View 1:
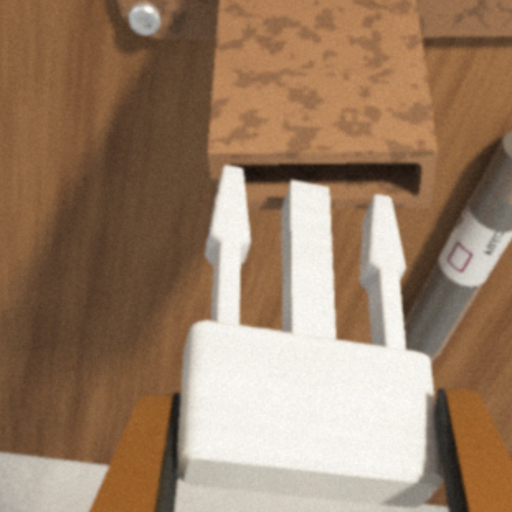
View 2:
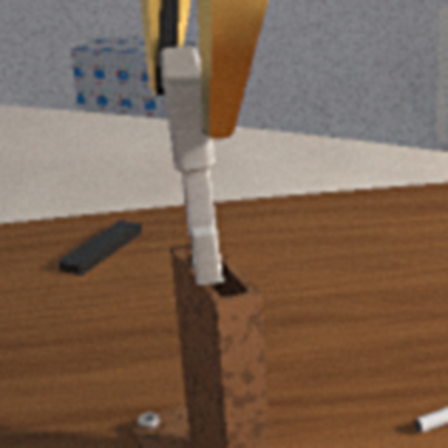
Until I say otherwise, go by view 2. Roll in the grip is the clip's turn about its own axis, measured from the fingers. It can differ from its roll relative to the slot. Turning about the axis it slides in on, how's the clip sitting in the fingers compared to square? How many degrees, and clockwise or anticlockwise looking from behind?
16 degrees clockwise

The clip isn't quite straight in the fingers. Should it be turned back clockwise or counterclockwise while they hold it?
It should be turned back counterclockwise, 16 degrees.

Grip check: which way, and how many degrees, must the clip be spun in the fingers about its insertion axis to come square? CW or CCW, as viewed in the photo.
CCW 16°

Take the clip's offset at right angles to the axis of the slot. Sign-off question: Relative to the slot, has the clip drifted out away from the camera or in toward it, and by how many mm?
Out away from the camera, 2.4 mm

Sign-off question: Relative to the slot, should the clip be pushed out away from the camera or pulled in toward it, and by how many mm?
In toward the camera, 2.4 mm

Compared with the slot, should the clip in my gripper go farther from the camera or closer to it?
It should go closer to the camera.

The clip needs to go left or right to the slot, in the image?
Right

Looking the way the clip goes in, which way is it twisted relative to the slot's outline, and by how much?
Clockwise, 16°

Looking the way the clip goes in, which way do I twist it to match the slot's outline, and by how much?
Counterclockwise, 16°

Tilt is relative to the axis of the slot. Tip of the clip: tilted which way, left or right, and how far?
2° to the right

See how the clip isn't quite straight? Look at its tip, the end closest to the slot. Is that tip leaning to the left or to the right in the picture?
Right

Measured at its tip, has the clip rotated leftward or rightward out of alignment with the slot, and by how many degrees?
Rightward, 2°
